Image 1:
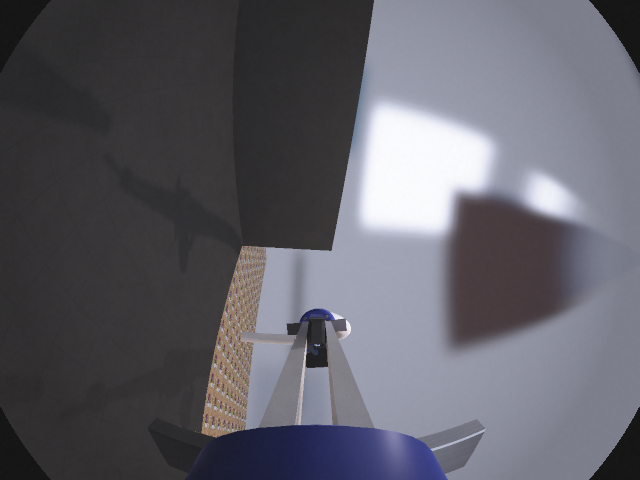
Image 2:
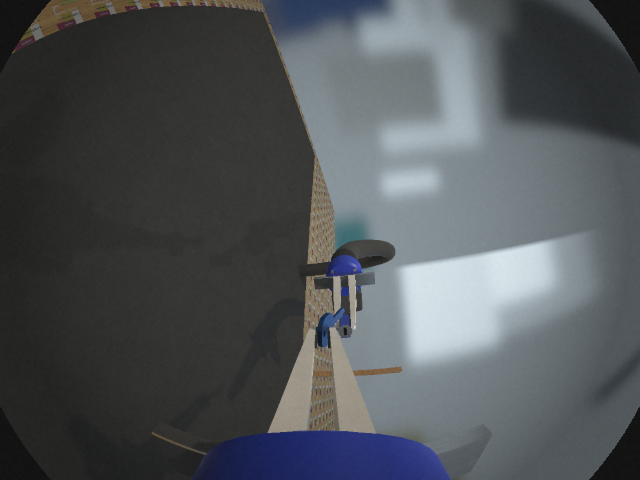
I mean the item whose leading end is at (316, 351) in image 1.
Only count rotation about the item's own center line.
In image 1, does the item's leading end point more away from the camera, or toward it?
Toward
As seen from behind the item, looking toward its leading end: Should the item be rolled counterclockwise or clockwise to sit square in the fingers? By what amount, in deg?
1 deg clockwise
